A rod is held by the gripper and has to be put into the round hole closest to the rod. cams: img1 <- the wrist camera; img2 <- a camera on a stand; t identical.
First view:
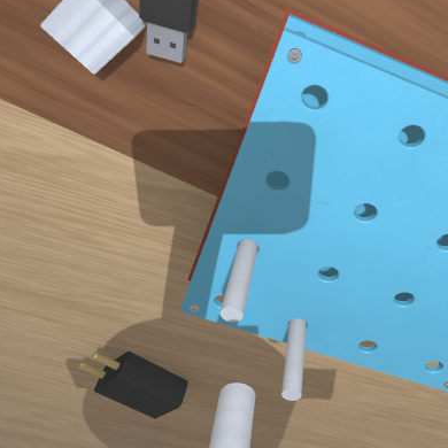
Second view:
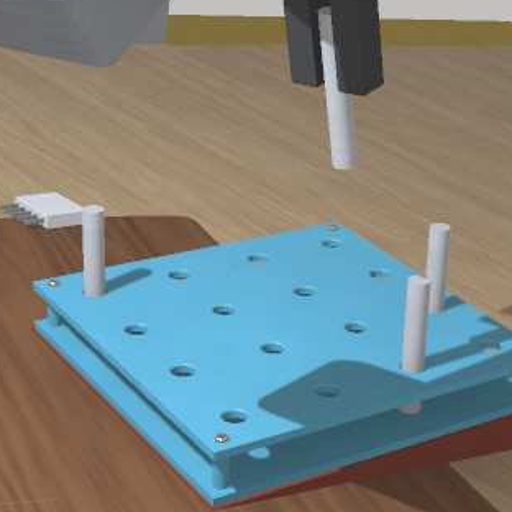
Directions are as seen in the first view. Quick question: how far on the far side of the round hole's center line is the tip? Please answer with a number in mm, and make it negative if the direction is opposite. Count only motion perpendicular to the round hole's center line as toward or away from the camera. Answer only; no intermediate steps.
3.1

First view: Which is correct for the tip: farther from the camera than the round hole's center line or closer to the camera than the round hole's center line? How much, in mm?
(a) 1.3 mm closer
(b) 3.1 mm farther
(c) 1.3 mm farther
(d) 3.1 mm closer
b

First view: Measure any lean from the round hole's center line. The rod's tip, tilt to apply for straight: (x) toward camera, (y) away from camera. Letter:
x
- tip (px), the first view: [237, 395]
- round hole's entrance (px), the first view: [277, 181]
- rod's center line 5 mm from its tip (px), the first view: [234, 417]
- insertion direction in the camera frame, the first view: [0.05, -0.54, 0.84]
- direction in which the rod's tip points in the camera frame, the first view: [-0.01, -0.41, 0.91]
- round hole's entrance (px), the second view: [327, 390]
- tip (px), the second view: [345, 164]
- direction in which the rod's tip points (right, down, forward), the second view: [0.06, 0.87, 0.49]
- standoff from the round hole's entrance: 75.7 mm
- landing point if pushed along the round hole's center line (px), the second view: [333, 386]
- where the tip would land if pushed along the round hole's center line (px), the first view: [277, 189]

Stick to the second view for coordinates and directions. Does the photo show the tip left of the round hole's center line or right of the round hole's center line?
right

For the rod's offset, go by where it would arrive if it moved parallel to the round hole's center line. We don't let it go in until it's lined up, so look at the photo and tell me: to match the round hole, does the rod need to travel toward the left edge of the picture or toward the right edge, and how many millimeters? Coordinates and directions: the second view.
Toward the left edge, 1.8 mm
